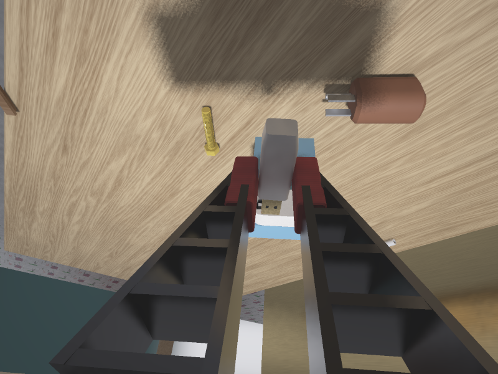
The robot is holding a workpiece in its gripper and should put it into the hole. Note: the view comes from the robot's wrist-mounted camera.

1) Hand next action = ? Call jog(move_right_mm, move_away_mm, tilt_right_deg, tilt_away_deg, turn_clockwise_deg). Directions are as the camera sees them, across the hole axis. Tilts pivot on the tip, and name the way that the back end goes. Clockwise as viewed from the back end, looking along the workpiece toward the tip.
jog(-4.2, 41.6, -3, -5, 1)
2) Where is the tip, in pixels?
(270, 208)
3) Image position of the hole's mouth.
(262, 204)
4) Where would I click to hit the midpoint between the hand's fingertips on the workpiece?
(275, 171)
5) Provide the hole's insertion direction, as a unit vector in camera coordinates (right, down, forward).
[0.03, 0.58, 0.82]
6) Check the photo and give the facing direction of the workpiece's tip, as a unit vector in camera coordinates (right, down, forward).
[-0.03, 0.64, 0.77]
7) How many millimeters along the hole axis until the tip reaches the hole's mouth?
64.2 mm
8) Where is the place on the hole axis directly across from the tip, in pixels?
(263, 140)
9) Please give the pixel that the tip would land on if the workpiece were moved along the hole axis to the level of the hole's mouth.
(267, 260)
